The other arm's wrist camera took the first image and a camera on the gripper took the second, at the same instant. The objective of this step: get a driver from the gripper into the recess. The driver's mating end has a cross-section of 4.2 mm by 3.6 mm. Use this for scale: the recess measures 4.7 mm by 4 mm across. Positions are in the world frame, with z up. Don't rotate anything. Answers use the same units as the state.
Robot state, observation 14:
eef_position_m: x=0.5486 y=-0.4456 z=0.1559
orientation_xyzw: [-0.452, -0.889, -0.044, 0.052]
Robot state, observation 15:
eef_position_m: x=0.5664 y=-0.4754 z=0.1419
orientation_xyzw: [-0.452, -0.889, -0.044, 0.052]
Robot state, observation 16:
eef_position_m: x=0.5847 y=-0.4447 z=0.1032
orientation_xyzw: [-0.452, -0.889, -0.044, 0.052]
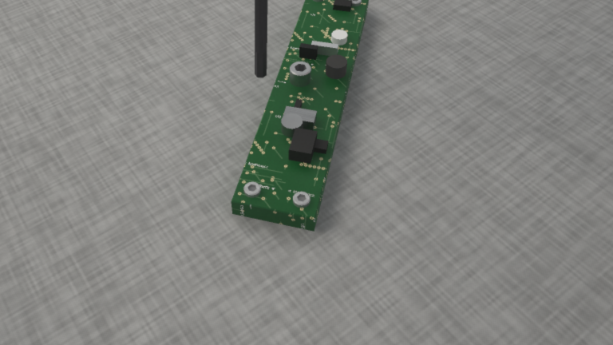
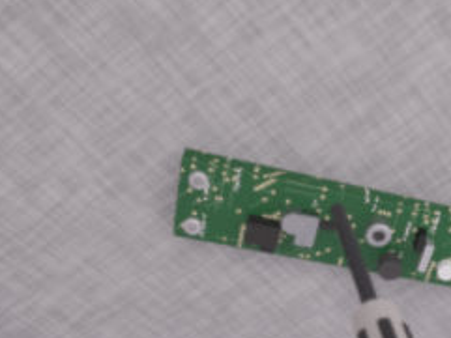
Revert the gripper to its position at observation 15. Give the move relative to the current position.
x=-0.0183 y=-0.0307 z=0.0387
